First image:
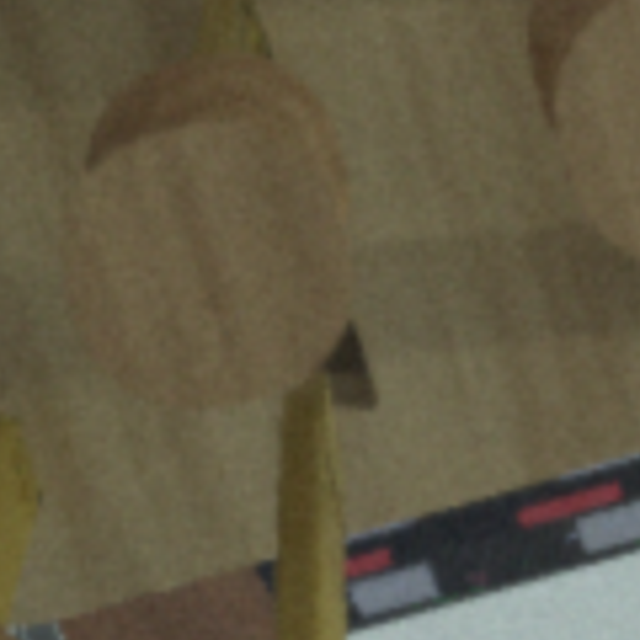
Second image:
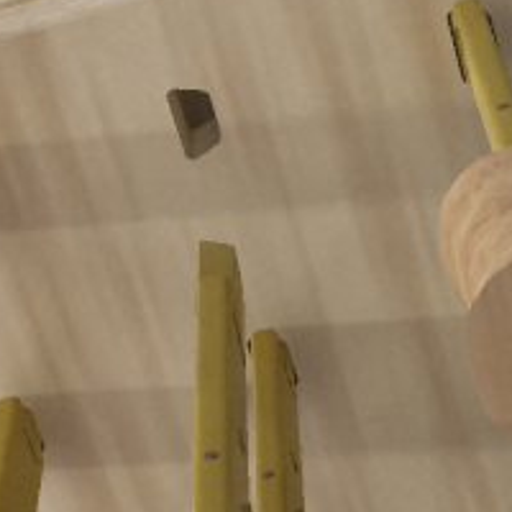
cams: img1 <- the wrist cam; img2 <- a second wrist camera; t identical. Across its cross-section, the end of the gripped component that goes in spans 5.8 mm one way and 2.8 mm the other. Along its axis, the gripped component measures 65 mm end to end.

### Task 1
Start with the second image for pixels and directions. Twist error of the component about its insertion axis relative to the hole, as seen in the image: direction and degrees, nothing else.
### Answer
clockwise 6°
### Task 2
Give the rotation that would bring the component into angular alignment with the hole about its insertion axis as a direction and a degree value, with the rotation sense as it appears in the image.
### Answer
anticlockwise 6 deg
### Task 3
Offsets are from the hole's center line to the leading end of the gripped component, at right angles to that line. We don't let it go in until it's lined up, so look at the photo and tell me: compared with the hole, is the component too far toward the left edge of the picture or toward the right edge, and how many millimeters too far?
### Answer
Toward the right edge, 2.1 mm
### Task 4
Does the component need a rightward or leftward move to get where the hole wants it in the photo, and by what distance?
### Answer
Leftward, 2.1 mm
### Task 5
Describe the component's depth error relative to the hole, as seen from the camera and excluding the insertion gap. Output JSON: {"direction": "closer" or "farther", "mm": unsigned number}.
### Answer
{"direction": "farther", "mm": 3.9}
